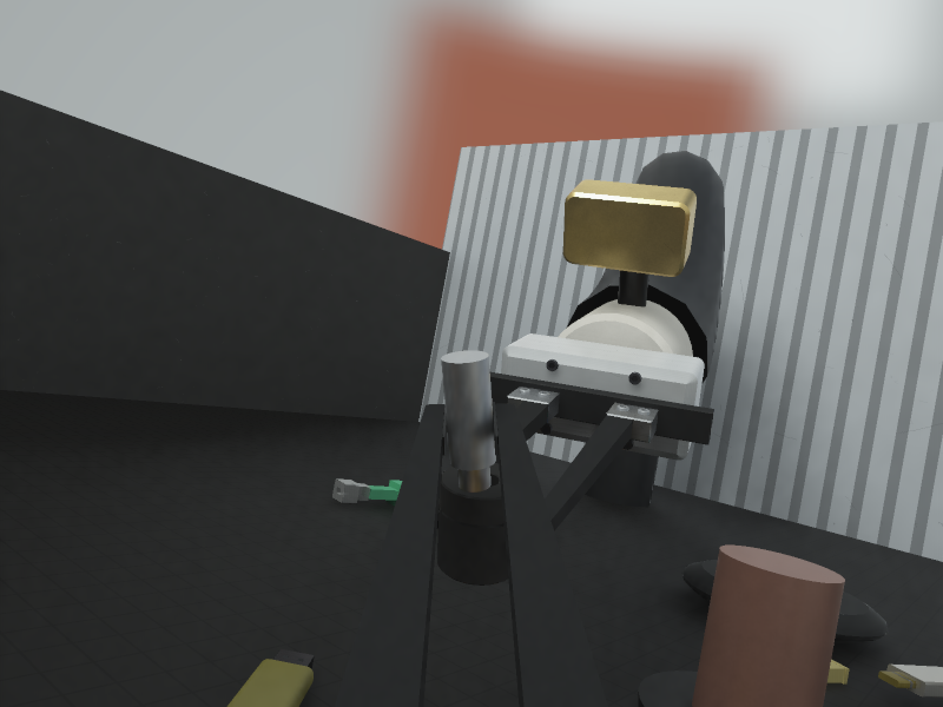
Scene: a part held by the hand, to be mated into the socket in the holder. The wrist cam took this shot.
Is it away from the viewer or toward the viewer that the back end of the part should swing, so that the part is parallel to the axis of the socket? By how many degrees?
1° toward
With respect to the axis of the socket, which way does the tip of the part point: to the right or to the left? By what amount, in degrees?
7° right
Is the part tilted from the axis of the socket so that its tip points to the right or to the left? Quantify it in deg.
7° right
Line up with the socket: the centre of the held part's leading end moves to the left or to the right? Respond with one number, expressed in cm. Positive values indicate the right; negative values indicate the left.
0.18
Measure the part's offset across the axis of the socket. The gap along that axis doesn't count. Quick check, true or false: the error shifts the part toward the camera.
True
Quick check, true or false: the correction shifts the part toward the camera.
False
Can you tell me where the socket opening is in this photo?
(482, 478)
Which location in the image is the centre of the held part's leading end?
(475, 485)
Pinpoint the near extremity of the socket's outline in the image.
(482, 486)
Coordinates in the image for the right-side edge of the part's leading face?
(491, 484)
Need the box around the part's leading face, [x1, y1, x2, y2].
[459, 478, 491, 492]
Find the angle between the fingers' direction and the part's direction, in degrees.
93
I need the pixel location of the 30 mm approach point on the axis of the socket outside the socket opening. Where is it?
(489, 364)
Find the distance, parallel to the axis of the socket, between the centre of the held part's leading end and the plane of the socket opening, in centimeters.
0.55 cm
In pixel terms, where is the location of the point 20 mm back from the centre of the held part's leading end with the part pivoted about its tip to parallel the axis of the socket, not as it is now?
(479, 403)
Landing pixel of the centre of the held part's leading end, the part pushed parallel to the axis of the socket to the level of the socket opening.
(474, 507)
